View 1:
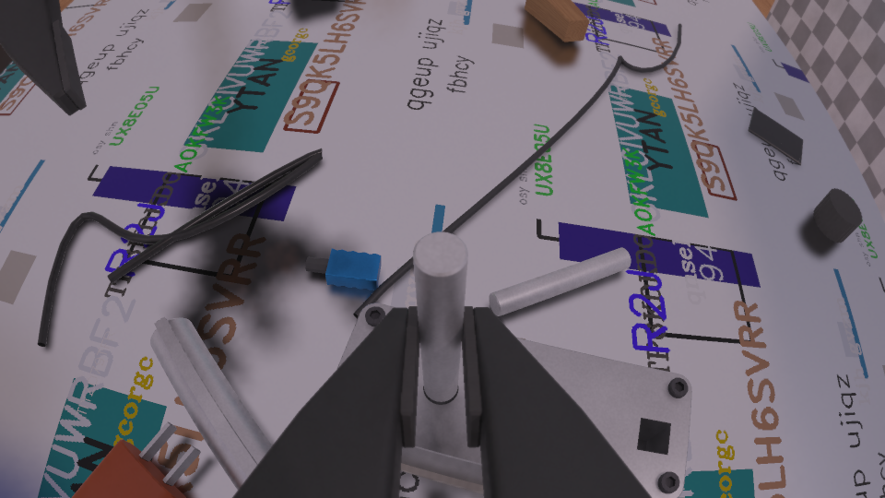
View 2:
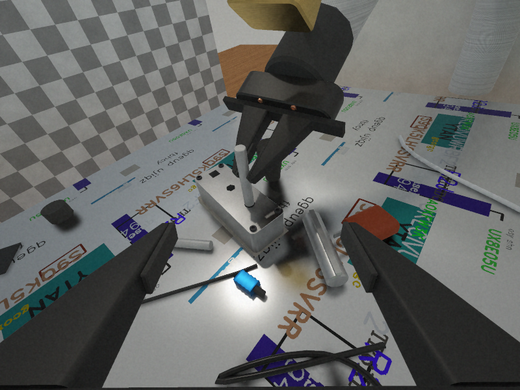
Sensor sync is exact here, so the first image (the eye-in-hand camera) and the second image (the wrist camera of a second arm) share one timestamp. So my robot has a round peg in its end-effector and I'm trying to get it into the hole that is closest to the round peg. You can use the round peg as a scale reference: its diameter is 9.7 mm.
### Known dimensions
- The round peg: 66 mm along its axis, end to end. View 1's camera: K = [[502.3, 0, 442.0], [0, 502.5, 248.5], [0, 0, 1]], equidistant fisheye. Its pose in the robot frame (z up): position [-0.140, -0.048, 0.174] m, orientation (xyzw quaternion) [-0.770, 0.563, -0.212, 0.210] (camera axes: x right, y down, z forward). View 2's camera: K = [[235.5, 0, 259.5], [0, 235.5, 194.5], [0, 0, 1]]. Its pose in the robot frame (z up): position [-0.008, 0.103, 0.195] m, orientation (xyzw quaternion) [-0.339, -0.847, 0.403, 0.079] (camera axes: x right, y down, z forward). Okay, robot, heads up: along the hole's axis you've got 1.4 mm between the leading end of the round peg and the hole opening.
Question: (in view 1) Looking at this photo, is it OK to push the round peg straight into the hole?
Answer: Yes. It's lined up and straight, so guide it straight in.
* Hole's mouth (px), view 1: [440, 388]
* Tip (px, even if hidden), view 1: [440, 386]
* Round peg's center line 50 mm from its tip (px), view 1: [440, 298]
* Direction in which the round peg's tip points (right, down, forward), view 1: [0.00, 0.59, 0.81]
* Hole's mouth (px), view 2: [249, 203]
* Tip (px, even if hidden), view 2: [249, 203]
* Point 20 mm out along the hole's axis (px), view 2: [247, 189]
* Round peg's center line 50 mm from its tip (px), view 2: [242, 163]
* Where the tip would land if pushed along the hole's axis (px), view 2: [249, 203]
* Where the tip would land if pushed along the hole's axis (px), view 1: [440, 388]
